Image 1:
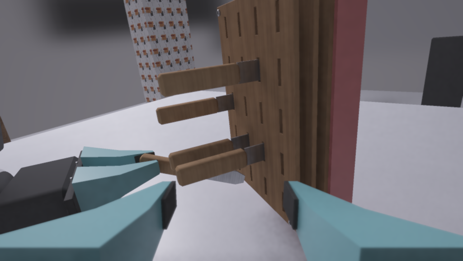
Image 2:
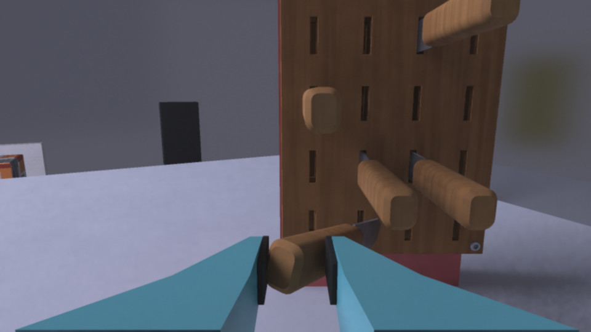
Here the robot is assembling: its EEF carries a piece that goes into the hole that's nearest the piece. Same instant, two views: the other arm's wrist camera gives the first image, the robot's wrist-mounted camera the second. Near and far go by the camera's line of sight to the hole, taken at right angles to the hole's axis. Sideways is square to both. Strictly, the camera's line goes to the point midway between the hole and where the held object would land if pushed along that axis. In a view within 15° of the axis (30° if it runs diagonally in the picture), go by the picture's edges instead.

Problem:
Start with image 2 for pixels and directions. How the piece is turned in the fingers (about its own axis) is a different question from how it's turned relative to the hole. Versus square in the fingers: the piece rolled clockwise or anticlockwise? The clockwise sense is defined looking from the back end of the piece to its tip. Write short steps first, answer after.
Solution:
Across its tip, its midline runs from (376, 239) to (380, 224)
Square in the fingers, that would run from (378, 239) to (378, 223)
So it's rolled about 16° clockwise
So: clockwise
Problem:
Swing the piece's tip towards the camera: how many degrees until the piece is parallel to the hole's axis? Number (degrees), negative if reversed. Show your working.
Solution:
Tip at (378, 231)
50 mm back along its center line: (345, 243)
If it were straight, that would be at (405, 277)
The difference has a component of 47.5 px nearer to the camera
At about 2.19 px/mm, that's 47.5 / 2.19 = 21.7 mm
Its back end leans asin(21.7 / 50) = 26° that way, so its tip points further from the camera
So: 26
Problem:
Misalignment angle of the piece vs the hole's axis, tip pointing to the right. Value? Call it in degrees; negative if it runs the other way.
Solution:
18
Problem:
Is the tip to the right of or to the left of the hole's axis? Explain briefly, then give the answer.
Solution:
Tip at (378, 231), hole at (360, 225)
Gap along the axis ≈ 11.6 mm
Pushed straight in, it lands at (374, 224)
Its miss has a component of 12.7 px to the right
Scale that way ≈ 1.72 px/mm
Offset = 12.7 / 1.72 = 7.4 mm
So: right
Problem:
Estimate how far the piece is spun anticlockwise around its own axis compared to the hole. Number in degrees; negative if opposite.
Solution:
-12
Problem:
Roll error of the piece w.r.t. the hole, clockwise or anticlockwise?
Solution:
clockwise
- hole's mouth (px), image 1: (251, 173)
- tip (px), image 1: (244, 179)
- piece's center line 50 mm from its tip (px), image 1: (194, 170)
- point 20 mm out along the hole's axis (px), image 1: (233, 179)
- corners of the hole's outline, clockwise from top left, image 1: (249, 164), (251, 166), (252, 182), (250, 180)
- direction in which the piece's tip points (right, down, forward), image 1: [0.99, 0.16, -0.05]
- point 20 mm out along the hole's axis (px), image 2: (367, 239)
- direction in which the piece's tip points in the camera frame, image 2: [0.48, 0.06, 0.87]
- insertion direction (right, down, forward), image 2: [0.00, -0.20, 0.98]
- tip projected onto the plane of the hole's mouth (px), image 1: (254, 175)
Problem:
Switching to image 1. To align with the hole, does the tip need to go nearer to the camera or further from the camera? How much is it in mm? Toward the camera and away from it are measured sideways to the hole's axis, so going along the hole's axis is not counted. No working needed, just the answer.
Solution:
further, 7.1 mm
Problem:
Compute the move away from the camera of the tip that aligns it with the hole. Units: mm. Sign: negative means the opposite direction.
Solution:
7.1
